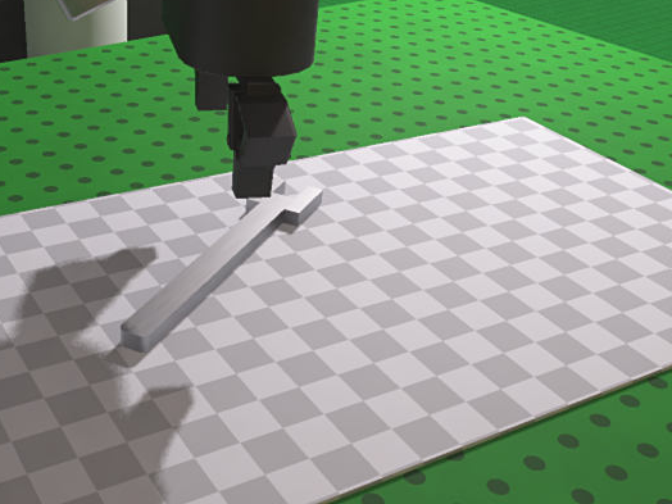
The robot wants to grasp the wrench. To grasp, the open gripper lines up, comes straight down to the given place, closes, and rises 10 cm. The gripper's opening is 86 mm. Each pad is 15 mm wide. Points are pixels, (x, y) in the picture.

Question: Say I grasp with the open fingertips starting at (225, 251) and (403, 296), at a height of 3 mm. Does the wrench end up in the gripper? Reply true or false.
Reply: false
